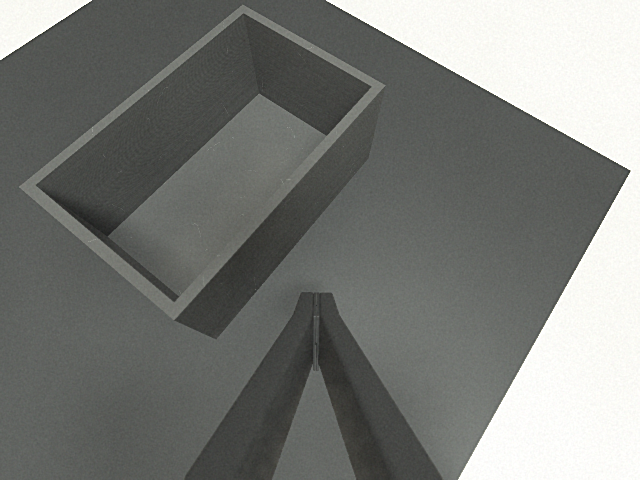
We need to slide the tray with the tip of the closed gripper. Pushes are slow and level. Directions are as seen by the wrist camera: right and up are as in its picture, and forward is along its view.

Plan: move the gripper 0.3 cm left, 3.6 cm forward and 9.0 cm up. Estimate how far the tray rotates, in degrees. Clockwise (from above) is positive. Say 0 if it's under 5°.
-26
